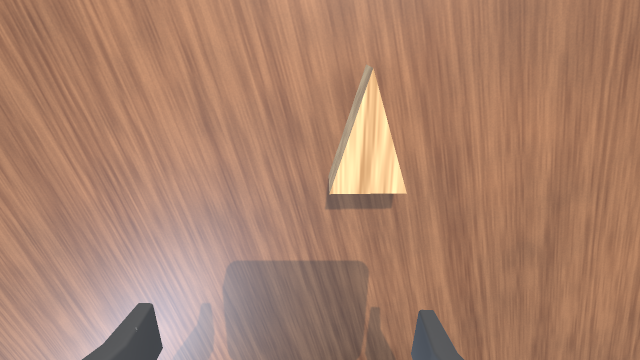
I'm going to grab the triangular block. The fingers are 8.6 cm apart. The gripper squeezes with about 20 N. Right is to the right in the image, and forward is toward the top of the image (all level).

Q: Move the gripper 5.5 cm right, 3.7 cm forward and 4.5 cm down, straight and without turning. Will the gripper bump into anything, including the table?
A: No

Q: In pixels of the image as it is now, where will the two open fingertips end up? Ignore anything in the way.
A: (323, 174) and (529, 179)

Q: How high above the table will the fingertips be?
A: 2.2 cm
